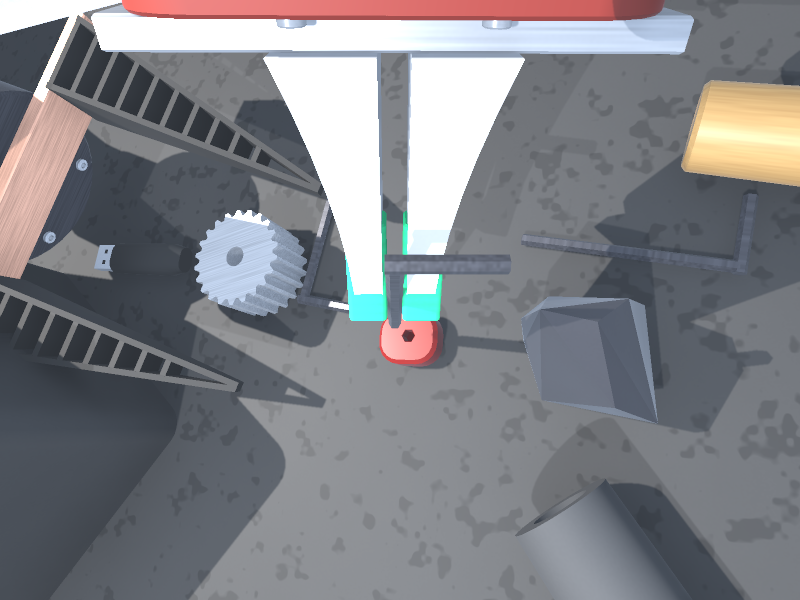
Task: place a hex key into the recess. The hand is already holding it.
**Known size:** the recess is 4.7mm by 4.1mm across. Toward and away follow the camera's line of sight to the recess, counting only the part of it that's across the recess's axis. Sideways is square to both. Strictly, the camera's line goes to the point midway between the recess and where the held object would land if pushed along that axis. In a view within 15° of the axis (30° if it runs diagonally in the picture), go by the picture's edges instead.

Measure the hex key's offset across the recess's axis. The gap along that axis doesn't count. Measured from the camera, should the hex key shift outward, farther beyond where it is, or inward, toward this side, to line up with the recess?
Inward
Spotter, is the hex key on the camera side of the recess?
No
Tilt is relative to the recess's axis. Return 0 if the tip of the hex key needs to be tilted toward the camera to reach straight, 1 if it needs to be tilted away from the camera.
0
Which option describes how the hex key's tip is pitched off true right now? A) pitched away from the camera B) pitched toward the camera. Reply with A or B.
A
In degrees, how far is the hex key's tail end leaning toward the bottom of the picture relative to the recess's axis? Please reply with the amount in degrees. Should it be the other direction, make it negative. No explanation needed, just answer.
-9
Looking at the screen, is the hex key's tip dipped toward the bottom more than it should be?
Yes
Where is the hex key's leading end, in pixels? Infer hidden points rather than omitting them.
(394, 323)
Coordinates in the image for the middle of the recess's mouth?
(408, 335)
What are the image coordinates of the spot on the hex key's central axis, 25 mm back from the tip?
(394, 307)
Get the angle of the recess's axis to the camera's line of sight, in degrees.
21°
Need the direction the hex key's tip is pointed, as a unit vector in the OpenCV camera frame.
[-0.01, 0.22, 0.97]
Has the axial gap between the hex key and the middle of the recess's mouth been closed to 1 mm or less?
No
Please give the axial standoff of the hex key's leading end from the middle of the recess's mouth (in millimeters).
13.3 mm
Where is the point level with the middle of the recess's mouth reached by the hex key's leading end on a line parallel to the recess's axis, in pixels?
(408, 330)
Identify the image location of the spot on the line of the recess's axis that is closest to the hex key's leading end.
(395, 329)
